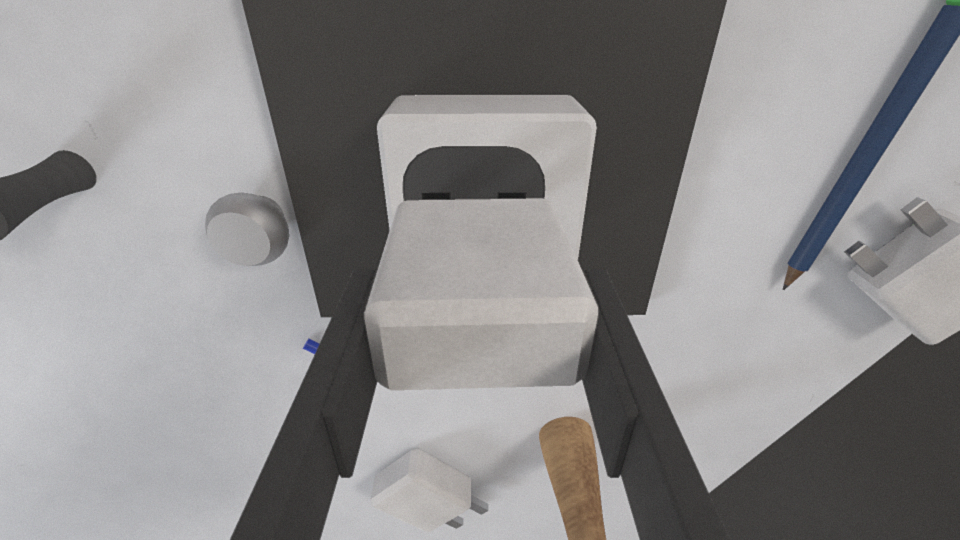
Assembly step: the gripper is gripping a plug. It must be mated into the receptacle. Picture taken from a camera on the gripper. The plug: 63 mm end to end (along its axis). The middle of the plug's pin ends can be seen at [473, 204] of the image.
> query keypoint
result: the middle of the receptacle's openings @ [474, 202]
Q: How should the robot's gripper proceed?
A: It's lined up and straight, so guide it straight in.
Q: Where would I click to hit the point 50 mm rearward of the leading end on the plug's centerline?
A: [480, 309]
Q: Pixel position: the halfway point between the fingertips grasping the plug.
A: [480, 296]
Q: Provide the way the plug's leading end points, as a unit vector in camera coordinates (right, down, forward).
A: [-0.04, -0.53, 0.85]
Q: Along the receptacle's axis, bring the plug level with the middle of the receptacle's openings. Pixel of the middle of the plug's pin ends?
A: [473, 202]
